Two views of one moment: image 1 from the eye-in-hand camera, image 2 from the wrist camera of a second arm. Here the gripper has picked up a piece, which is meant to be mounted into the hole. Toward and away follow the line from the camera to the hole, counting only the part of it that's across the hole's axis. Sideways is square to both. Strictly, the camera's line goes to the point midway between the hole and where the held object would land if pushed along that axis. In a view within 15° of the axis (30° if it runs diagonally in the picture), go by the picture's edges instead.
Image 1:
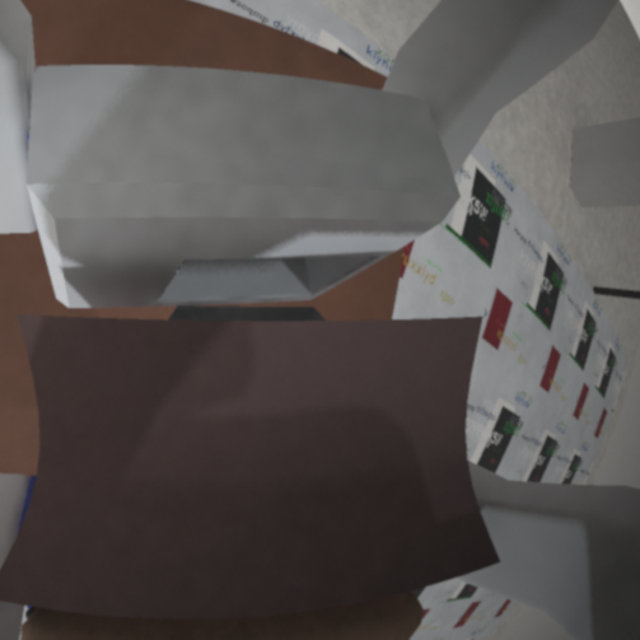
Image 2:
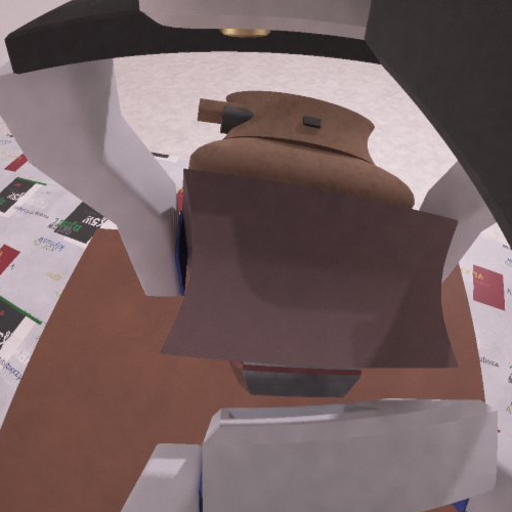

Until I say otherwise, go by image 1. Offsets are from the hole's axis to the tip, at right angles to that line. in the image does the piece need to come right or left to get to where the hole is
right
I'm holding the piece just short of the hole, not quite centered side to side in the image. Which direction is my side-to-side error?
Leftward.
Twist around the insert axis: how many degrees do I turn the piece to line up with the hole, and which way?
7°, clockwise
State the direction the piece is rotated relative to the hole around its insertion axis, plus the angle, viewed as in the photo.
counterclockwise, 7°
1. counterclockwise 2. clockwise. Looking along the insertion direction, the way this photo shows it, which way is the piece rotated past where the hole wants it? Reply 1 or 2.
1
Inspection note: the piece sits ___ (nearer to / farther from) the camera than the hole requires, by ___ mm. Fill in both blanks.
Farther from, 10.1 mm
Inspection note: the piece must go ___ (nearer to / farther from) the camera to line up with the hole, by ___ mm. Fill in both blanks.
Nearer to, 10.1 mm
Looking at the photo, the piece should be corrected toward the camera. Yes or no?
Yes
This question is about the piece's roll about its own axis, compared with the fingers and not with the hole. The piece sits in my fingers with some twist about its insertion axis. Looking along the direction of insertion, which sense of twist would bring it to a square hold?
Clockwise
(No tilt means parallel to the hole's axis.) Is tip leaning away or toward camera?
away
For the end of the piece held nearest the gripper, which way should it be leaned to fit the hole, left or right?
right
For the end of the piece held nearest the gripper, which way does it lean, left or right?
left
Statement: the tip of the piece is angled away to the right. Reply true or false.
true
